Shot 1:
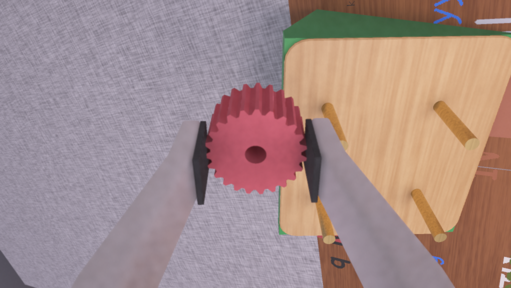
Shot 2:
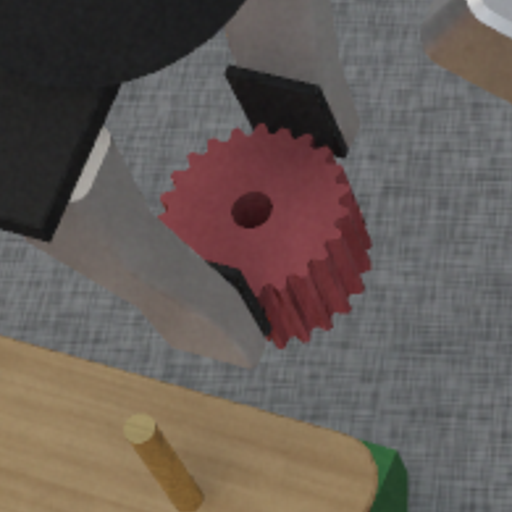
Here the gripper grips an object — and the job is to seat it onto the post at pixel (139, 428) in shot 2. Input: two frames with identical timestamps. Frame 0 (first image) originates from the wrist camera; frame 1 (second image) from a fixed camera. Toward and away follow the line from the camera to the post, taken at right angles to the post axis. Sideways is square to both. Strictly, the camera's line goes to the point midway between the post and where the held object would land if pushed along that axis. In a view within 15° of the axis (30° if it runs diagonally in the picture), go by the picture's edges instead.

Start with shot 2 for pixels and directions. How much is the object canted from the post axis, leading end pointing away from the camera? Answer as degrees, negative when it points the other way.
-1

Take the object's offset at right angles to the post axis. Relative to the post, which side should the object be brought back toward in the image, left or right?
Left

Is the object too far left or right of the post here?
right

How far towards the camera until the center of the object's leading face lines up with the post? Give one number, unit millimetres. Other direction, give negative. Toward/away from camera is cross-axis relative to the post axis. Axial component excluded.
12.1

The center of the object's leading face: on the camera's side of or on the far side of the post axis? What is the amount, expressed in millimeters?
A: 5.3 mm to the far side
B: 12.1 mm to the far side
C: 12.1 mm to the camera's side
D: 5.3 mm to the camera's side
B

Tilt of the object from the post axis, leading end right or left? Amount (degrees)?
2° left
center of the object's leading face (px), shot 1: (256, 124)
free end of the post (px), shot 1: (341, 146)
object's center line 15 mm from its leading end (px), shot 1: (256, 143)
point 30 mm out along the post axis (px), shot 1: (354, 185)
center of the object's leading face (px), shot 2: (277, 264)
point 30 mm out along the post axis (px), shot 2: (99, 369)
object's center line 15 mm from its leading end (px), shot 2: (261, 230)
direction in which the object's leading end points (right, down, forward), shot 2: [0.32, 0.39, 0.86]
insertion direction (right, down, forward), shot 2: [0.33, 0.36, 0.87]
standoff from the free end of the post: 7.8 mm
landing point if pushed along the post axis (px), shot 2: (286, 280)
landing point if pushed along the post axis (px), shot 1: (256, 116)

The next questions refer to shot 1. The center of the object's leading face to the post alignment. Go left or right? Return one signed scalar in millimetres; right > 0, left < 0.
35.9
